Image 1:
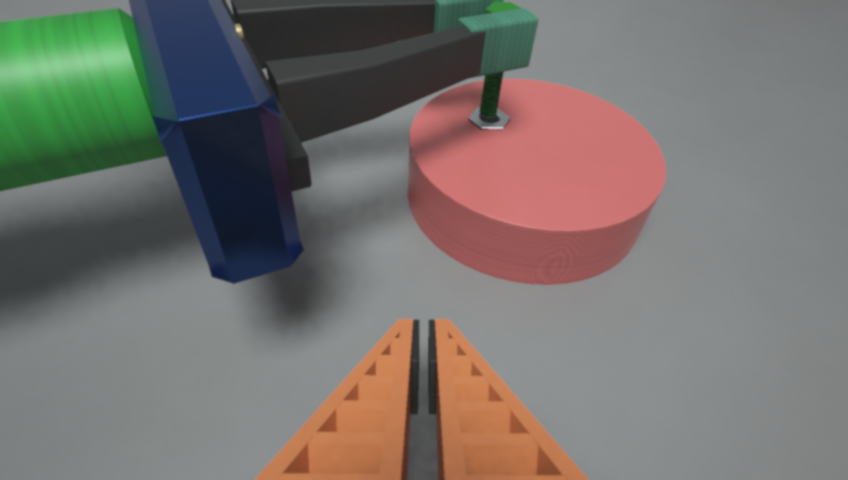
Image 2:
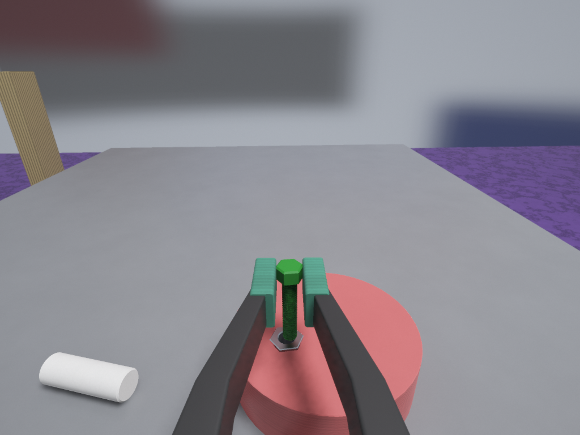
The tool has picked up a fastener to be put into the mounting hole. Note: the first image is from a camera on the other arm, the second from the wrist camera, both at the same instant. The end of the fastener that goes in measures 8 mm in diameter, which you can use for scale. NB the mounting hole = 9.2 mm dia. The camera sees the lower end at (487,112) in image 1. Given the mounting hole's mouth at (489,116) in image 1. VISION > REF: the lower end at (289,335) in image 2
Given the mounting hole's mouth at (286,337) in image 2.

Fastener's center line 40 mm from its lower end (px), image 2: (289,275)
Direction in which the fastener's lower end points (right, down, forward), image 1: [-0.05, 0.70, 0.72]
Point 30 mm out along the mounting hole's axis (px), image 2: (286,294)
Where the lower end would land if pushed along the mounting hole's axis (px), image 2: (289,340)
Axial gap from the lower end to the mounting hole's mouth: 3.8 mm
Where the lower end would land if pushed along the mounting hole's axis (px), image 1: (486,120)
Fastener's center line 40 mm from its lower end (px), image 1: (502,22)
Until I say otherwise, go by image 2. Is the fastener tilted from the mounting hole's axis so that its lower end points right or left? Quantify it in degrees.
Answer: 0.0°
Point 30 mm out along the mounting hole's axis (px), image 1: (500,53)
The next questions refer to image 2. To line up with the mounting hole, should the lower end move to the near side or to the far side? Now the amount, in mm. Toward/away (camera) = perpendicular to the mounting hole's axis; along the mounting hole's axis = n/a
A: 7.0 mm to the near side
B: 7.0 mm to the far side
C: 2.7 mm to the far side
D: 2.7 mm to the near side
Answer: C
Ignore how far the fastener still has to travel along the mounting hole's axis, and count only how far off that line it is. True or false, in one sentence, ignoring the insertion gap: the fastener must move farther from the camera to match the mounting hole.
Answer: True, it must move farther from the camera.
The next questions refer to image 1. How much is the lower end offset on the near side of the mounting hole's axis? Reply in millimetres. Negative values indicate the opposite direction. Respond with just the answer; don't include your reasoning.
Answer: +3.1
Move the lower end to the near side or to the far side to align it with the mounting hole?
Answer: Far side
